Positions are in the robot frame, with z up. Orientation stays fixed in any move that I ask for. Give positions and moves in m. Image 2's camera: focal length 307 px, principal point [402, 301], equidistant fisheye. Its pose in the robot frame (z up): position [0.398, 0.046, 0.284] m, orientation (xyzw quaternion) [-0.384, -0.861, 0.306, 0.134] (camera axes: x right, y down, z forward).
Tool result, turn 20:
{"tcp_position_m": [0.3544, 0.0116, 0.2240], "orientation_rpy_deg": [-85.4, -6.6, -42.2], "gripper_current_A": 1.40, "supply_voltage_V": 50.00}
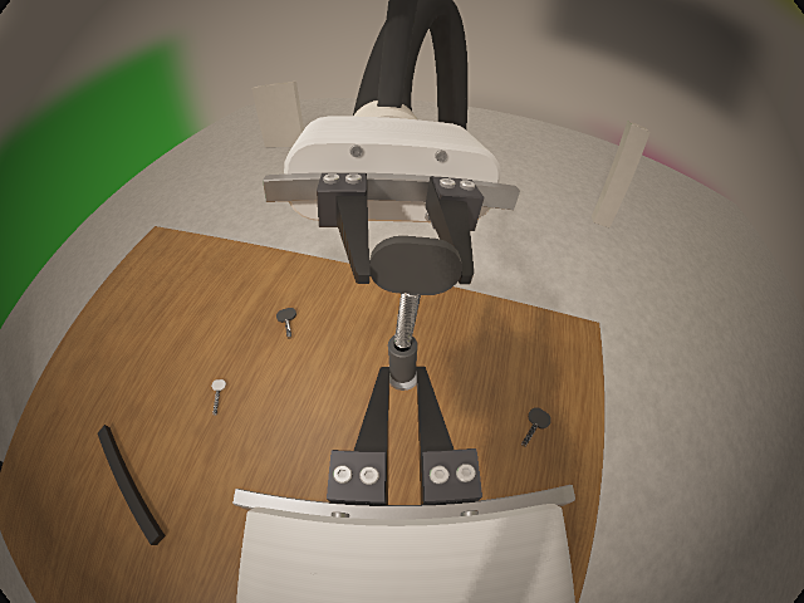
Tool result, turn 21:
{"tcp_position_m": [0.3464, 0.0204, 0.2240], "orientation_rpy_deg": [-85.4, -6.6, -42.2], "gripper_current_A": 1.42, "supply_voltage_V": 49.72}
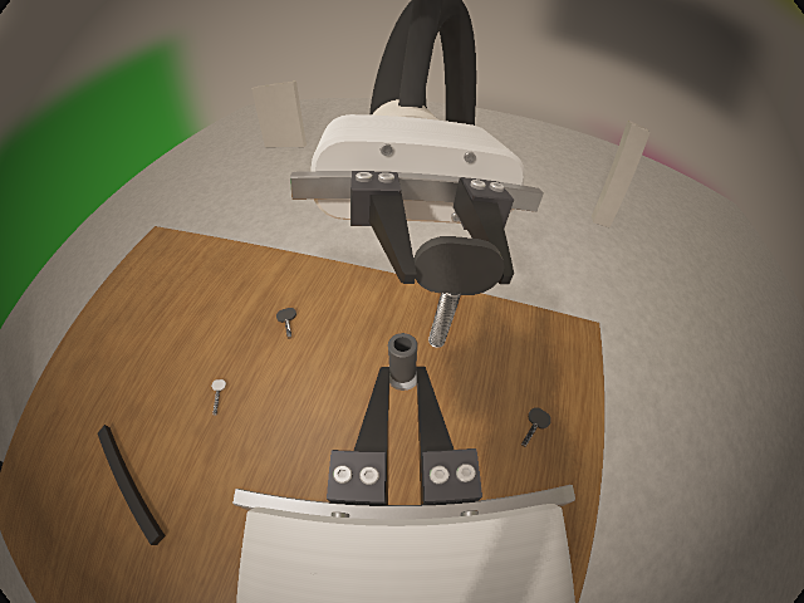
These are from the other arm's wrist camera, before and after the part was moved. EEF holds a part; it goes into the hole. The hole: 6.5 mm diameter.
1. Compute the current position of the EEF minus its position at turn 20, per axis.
[-0.0080, 0.0088, 0.0000]
